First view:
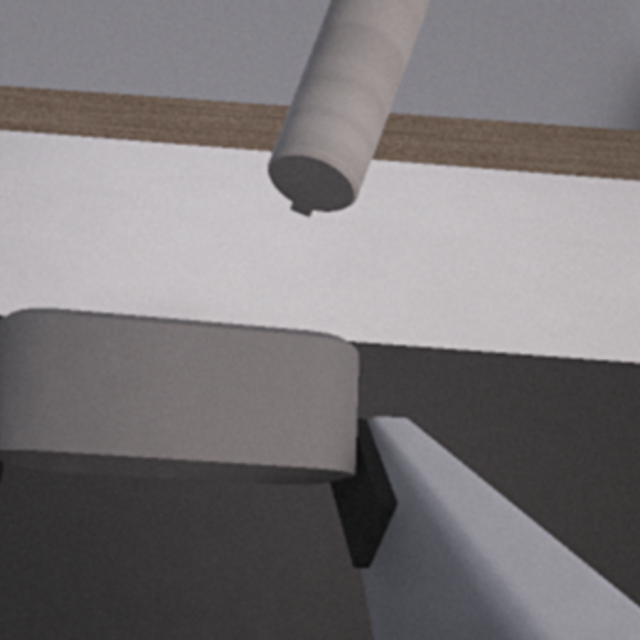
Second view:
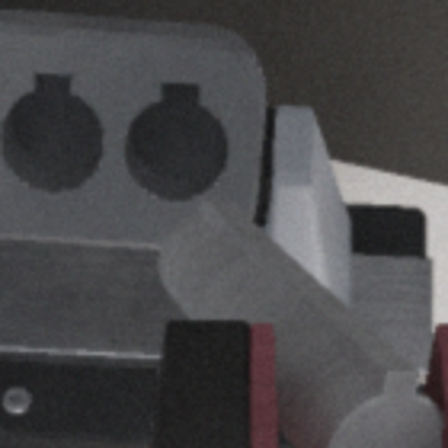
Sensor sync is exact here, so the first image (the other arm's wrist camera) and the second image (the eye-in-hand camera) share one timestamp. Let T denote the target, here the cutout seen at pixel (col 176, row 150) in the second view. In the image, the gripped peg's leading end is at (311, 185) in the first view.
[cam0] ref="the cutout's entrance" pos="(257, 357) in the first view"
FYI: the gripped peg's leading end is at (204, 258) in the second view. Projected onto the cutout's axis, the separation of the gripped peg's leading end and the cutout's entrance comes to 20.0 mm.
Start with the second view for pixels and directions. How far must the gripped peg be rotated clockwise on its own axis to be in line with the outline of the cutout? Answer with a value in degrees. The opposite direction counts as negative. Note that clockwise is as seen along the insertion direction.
-2

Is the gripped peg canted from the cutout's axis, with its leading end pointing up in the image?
yes

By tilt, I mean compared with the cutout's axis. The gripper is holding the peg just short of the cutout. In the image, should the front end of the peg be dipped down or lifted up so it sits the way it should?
down

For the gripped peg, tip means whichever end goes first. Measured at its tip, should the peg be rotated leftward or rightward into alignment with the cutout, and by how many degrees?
Rightward, 17°

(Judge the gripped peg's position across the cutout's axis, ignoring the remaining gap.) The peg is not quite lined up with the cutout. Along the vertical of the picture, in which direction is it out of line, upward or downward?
Downward

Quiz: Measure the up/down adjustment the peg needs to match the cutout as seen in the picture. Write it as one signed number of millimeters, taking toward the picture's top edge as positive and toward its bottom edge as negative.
+9.2 mm

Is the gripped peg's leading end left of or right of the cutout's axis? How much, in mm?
3.6 mm right

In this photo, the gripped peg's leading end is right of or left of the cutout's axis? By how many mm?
3.6 mm right

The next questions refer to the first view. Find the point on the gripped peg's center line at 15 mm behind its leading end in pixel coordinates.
(350, 80)

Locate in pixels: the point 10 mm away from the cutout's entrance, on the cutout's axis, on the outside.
(261, 286)

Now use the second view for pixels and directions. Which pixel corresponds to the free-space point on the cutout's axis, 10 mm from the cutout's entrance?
(175, 166)

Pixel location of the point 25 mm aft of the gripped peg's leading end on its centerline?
(274, 333)

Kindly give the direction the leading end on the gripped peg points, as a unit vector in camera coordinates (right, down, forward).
[-0.31, -0.40, 0.86]

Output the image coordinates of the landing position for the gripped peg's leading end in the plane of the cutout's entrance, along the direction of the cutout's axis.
(203, 216)

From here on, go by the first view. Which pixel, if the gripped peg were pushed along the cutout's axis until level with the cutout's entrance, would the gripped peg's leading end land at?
(304, 341)
